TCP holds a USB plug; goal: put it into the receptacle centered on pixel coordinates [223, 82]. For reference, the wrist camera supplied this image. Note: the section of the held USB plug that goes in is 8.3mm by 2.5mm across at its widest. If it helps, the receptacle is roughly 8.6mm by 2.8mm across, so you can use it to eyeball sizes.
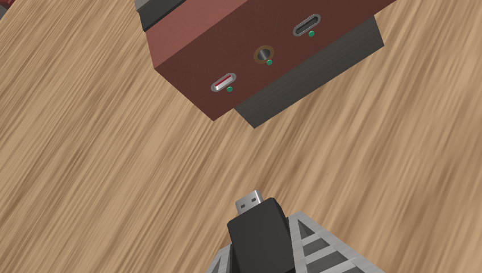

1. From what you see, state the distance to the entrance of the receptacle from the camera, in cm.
13.7 cm
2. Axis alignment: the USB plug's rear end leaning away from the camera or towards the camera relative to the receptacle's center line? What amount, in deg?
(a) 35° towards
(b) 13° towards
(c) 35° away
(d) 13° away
b
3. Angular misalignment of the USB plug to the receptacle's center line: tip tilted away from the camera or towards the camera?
away
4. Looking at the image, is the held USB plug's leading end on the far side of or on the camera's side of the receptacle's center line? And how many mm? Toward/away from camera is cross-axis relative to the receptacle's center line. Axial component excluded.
far side, 6.5 mm
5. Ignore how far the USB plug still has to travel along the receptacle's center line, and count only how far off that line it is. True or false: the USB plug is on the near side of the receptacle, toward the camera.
False
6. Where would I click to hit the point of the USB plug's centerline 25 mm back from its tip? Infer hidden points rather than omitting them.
(273, 268)
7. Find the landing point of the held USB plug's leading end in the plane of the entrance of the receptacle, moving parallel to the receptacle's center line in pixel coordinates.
(212, 100)
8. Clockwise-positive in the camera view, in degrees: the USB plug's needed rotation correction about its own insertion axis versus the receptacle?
-5°
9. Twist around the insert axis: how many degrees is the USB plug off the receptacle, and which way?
5°, clockwise
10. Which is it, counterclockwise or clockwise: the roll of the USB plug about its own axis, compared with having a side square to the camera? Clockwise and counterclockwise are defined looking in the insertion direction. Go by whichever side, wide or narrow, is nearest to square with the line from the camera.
counterclockwise
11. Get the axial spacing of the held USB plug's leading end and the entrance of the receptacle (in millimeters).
43.0 mm
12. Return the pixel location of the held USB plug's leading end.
(247, 197)
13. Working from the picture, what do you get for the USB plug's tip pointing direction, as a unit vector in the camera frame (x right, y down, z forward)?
[-0.24, -0.57, 0.79]
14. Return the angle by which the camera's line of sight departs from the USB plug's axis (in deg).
47°
